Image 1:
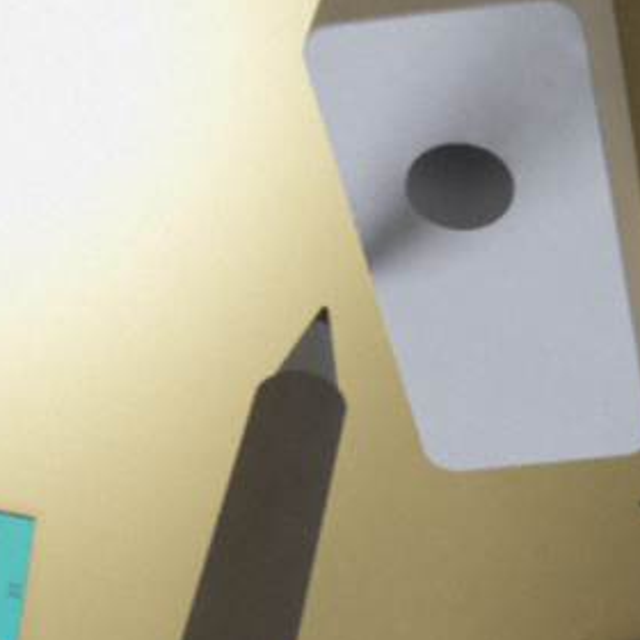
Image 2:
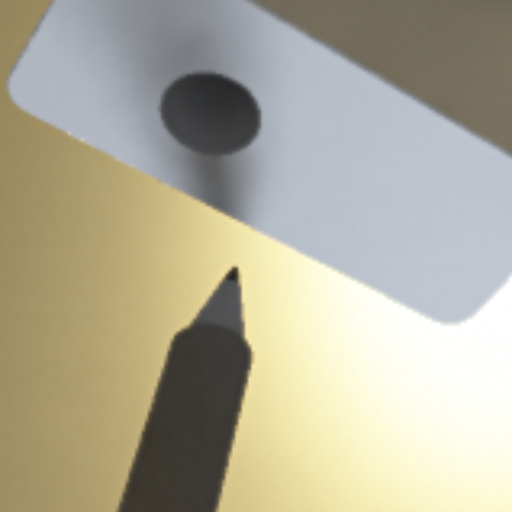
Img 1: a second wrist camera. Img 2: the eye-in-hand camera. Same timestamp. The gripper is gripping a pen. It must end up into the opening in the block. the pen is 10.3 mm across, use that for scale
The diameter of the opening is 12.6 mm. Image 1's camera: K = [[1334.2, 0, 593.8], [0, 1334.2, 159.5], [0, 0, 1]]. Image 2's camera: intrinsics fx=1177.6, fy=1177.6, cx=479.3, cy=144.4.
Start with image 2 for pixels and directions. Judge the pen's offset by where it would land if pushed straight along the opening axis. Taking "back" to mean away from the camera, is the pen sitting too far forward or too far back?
too far back
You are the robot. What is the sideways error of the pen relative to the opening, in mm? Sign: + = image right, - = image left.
+8 mm
